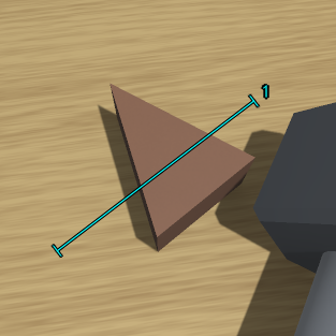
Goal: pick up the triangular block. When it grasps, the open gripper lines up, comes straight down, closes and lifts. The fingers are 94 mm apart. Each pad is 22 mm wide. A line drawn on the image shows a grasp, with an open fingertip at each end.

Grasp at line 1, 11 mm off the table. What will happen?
It's held firmly, and lifts cleanly.
